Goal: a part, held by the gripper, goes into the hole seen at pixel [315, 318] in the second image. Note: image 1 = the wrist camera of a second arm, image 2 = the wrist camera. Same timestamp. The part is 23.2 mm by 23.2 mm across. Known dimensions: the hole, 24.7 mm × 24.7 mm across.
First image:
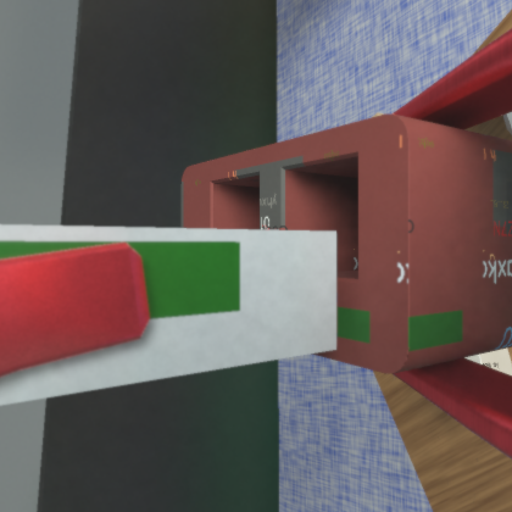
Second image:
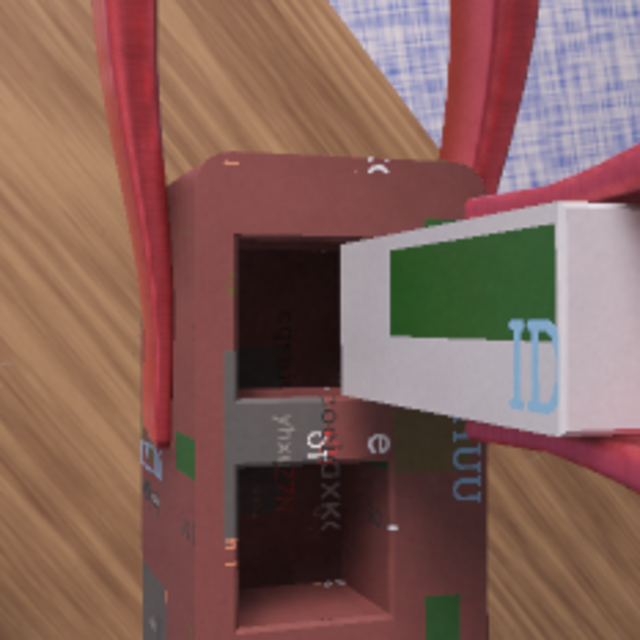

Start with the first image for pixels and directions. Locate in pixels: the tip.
(302,286)
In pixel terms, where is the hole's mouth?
(316,219)
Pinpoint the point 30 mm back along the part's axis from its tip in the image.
(171,294)
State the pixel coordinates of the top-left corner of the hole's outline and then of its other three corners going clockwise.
(282,169), (355,155), (355,279), (282,273)
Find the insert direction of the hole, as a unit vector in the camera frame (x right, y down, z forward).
[0.80, 0.00, 0.61]
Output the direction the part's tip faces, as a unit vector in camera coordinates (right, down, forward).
[0.80, 0.00, 0.61]
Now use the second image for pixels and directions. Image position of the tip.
(409,319)
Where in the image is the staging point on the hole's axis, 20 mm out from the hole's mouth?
(356,318)
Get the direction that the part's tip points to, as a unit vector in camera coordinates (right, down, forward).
[-0.34, 0.01, 0.94]
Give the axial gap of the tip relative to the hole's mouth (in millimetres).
4 mm
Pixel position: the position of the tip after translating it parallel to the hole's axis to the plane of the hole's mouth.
(401,319)
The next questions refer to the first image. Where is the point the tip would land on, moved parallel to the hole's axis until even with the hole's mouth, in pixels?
(315,285)
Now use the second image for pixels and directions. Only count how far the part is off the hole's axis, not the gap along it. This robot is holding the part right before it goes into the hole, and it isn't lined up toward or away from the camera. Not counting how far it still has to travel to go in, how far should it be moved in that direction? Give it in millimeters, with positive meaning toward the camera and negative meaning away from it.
+14 mm
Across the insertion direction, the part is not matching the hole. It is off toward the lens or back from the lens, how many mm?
Back from the lens, 14 mm.
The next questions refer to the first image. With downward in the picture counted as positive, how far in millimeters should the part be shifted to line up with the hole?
-14 mm
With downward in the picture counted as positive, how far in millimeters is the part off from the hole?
+14 mm
